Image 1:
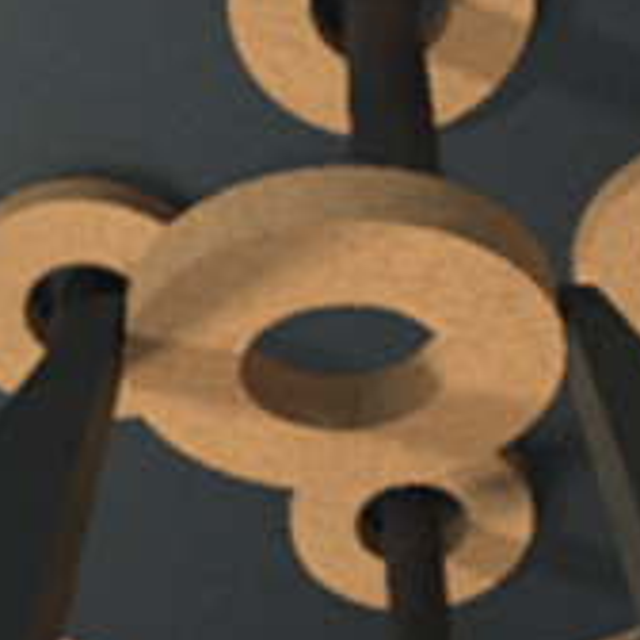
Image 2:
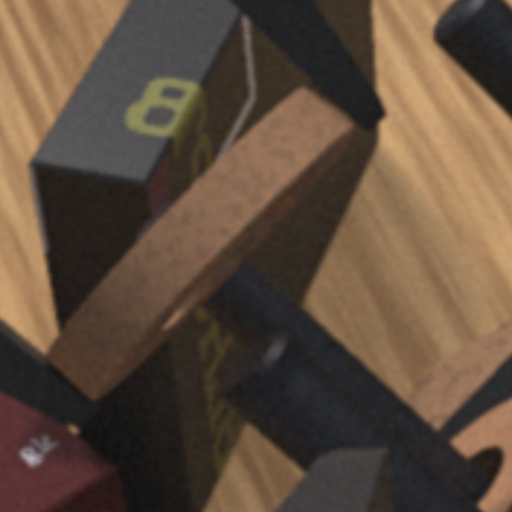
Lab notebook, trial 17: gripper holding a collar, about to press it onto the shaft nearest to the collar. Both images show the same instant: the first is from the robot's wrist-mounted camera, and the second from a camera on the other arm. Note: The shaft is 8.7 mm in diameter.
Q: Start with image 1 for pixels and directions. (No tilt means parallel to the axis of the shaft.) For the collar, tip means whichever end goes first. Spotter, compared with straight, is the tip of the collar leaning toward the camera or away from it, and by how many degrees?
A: Toward the camera, 15°
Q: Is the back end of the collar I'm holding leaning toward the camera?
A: No.
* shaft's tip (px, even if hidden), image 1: (403, 259)
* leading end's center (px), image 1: (342, 315)
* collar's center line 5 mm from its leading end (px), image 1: (344, 363)
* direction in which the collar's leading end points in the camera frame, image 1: [-0.02, -0.78, 0.63]
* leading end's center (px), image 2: (228, 263)
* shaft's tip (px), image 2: (248, 360)
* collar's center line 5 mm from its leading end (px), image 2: (187, 225)
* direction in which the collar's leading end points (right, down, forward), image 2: [0.71, 0.69, 0.15]
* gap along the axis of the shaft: 8 mm
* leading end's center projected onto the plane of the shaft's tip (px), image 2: (288, 318)
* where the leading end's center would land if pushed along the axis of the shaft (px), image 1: (340, 262)
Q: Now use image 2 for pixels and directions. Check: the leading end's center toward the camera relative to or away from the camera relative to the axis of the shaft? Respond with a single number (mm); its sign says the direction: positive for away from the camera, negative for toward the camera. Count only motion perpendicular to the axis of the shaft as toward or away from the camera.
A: 0
